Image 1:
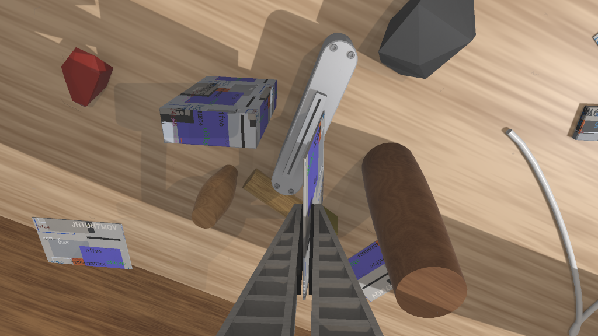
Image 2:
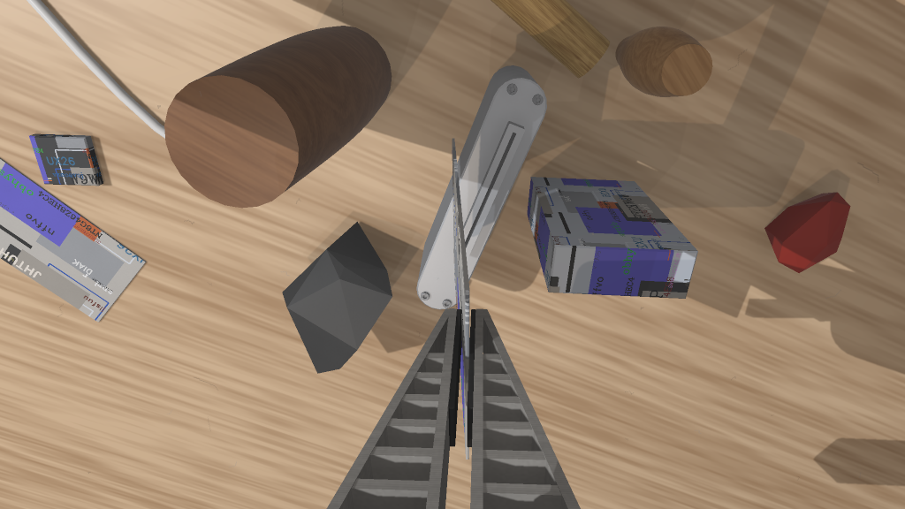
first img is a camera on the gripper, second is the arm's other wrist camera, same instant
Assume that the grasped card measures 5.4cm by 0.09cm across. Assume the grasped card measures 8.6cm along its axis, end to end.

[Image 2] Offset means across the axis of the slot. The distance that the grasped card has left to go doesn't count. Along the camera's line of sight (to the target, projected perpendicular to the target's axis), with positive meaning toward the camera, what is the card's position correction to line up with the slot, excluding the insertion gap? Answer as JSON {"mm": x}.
{"mm": -3}
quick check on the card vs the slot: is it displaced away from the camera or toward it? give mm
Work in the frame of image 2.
toward the camera, 3 mm
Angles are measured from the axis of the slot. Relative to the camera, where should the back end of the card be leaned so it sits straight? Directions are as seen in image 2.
Toward the camera
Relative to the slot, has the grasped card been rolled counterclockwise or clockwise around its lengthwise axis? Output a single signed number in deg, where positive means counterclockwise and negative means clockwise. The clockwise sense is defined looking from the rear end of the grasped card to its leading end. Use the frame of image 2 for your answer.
22
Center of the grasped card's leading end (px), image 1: [323, 158]
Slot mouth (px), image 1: [303, 138]
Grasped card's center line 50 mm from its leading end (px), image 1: [314, 192]
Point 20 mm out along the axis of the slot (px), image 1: [300, 151]
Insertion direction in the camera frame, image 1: [0.08, -0.45, 0.89]
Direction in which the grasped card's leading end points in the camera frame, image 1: [0.14, -0.33, 0.93]
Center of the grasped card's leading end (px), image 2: [454, 208]
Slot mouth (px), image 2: [487, 195]
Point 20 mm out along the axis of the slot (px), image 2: [488, 213]
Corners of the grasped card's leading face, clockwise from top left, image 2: [451, 142], [454, 141], [456, 266], [454, 267]
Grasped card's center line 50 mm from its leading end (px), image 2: [460, 291]
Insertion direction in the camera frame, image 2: [0.03, -0.43, 0.90]
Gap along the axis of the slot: 22 mm
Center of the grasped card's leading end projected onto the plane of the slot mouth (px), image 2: [455, 189]
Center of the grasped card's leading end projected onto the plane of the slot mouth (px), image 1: [323, 143]
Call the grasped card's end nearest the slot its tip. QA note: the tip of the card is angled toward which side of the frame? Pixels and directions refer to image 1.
Right
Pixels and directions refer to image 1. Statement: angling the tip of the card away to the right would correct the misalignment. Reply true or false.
false
